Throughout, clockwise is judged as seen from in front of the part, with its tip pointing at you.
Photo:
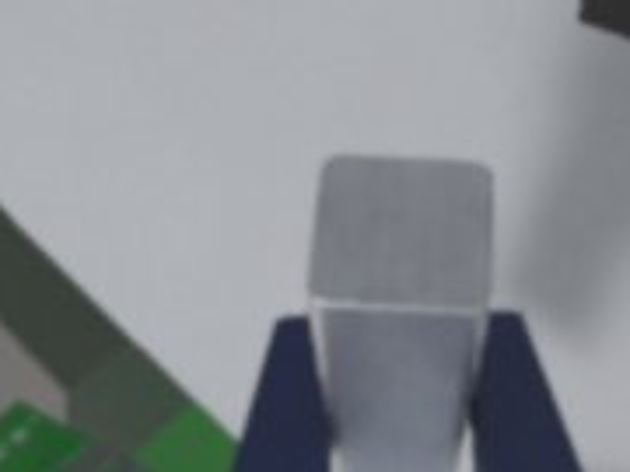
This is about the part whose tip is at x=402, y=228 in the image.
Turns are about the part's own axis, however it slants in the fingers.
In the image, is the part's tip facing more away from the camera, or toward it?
toward
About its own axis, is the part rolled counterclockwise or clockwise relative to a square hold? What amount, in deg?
6° clockwise
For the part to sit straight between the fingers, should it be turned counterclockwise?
yes
